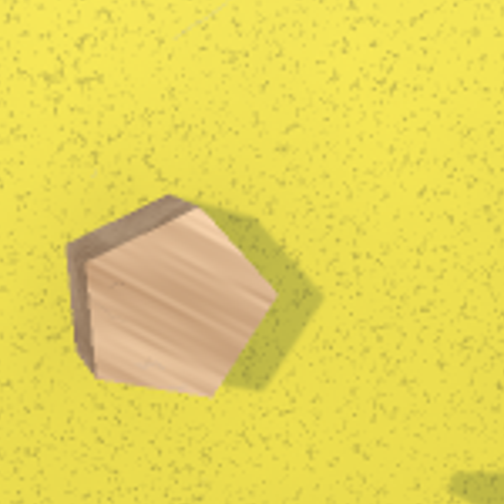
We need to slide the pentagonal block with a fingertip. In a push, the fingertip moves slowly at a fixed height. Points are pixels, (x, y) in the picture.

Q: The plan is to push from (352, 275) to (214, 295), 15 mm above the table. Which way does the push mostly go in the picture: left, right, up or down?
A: left

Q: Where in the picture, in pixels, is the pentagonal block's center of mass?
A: (159, 297)

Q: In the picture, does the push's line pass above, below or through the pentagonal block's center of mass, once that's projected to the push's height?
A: Through it

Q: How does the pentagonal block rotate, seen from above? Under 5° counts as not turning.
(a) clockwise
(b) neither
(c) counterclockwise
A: b
